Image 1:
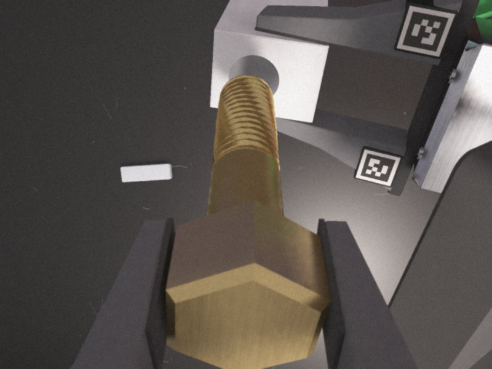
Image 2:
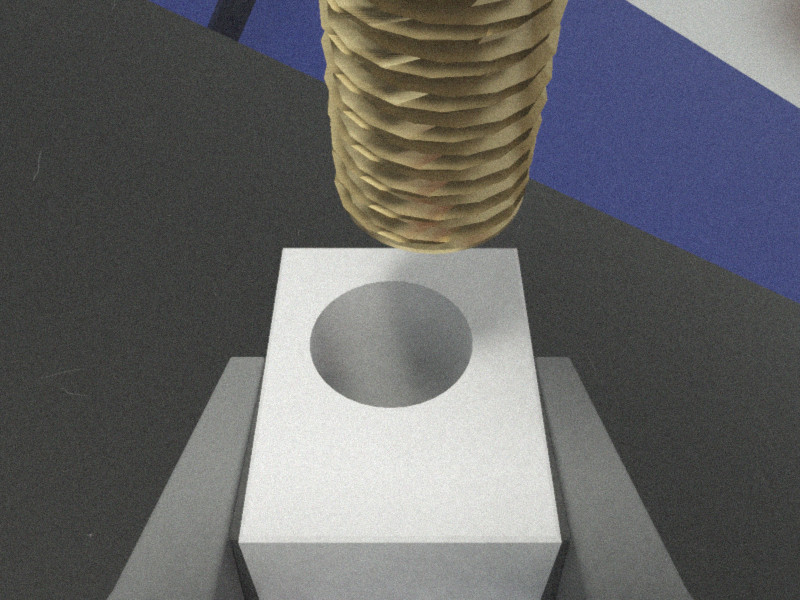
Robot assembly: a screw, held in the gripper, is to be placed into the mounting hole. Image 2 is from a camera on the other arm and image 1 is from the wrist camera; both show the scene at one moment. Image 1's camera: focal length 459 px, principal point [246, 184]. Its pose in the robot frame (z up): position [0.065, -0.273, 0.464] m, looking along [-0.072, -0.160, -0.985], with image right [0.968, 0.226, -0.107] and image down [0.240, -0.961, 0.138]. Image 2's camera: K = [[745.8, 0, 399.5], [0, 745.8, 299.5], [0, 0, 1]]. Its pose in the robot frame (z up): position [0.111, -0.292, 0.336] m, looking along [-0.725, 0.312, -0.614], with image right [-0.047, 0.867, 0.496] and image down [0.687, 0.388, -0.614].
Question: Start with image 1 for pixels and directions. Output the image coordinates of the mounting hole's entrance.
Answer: [253, 79]

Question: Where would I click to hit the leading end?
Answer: [246, 98]

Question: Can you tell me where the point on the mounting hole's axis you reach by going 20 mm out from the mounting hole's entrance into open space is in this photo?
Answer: [247, 102]

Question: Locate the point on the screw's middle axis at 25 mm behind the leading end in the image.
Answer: [246, 136]

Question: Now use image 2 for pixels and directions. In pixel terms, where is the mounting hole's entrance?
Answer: [391, 339]

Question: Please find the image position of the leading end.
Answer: [431, 184]

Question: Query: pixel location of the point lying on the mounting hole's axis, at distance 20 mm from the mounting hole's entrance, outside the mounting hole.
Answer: [389, 224]

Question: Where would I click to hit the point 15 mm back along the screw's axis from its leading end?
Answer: [437, 65]

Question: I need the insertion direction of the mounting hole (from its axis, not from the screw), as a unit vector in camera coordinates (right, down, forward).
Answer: [0.00, 0.67, 0.74]

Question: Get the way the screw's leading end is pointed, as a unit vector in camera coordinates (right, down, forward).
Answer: [-0.01, 0.57, 0.82]

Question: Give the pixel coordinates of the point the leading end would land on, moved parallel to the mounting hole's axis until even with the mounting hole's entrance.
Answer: [424, 338]

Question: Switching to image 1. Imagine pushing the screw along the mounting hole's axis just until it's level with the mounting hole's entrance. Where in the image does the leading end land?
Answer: [254, 69]

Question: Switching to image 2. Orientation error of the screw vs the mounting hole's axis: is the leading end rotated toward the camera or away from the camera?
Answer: away

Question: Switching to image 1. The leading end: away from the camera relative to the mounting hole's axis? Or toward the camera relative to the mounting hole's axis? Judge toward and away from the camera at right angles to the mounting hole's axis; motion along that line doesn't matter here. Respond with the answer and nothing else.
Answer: toward

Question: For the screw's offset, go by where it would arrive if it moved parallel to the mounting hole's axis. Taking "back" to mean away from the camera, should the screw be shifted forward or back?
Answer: back
